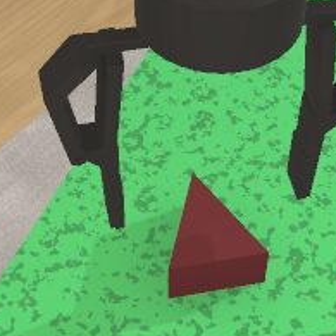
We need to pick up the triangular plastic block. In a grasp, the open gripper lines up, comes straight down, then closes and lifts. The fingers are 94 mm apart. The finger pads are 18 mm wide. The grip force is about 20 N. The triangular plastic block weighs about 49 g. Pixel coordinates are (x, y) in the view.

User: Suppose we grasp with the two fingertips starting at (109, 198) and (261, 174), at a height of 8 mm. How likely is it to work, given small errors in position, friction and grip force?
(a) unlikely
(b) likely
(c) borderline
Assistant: c
